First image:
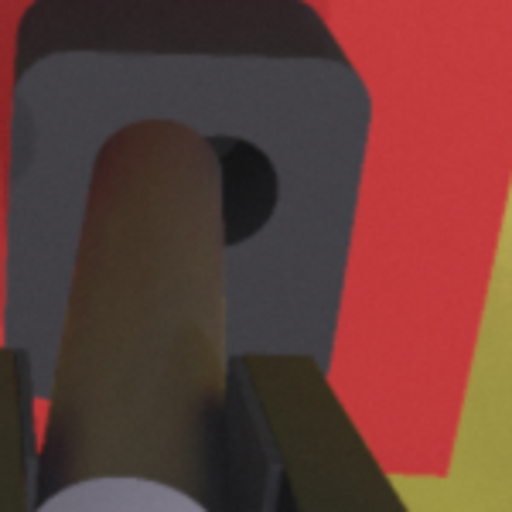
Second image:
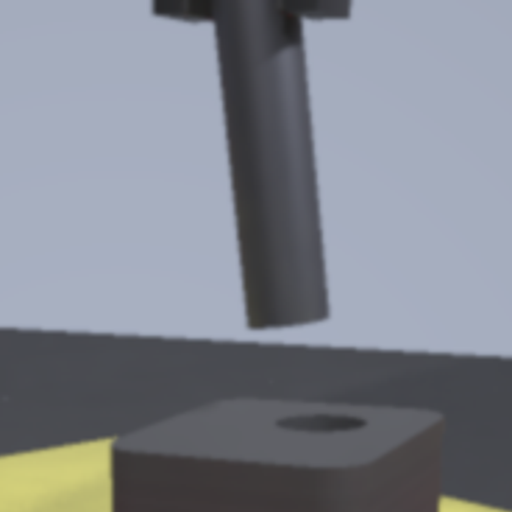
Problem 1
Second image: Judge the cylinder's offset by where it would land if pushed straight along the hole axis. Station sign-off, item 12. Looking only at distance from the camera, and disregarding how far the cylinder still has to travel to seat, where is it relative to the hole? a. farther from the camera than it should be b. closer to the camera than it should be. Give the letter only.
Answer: a
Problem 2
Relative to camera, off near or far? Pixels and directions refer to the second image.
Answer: Far
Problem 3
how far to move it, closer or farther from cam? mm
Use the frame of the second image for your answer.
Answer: closer, 11.6 mm
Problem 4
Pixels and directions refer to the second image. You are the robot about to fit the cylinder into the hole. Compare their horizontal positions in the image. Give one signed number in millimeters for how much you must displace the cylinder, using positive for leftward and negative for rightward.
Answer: -6.1 mm
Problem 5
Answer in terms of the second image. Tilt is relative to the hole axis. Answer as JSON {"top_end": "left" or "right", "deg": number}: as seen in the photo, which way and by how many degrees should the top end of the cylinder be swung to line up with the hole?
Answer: {"top_end": "right", "deg": 6.2}
